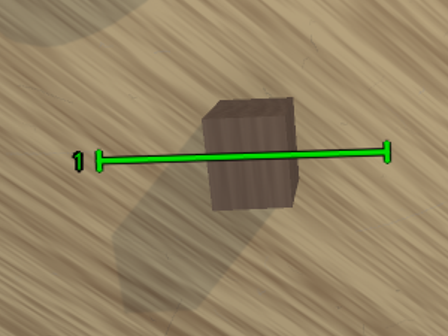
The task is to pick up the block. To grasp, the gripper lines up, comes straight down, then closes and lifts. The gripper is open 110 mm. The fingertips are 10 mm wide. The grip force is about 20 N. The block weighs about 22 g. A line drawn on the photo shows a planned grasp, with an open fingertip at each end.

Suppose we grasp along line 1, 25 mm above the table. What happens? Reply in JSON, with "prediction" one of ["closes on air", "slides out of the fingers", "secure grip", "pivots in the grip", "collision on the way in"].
{"prediction": "secure grip"}
